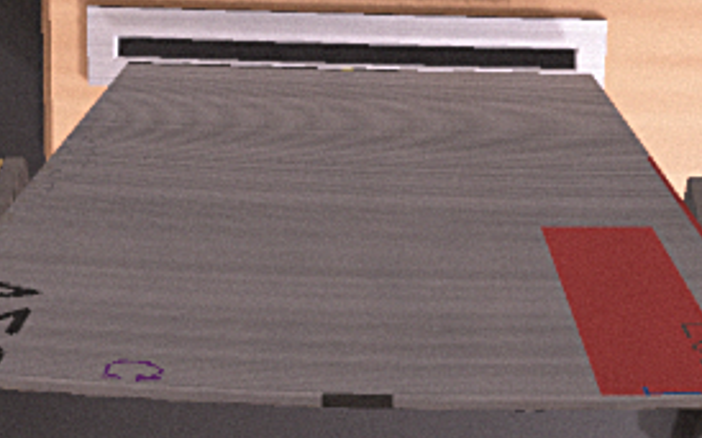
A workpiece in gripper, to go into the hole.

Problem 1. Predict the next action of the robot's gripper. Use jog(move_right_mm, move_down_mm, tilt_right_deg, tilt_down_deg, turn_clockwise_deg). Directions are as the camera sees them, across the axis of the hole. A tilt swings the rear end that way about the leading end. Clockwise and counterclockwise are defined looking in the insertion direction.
jog(-1.8, -0.7, 0, 0, 0)
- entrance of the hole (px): [345, 54]
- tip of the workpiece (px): [360, 71]
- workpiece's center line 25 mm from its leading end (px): [358, 126]
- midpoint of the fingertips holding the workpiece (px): [355, 196]
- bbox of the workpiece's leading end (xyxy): [140, 61, 580, 80]
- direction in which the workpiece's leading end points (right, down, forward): [0.02, -0.13, 0.99]
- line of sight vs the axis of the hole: 12°
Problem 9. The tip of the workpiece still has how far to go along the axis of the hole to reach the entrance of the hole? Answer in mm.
Hard to tell when looking along the axis: probably 0 to 11 mm. A look from the side would help.
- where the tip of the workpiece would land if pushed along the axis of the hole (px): [360, 60]
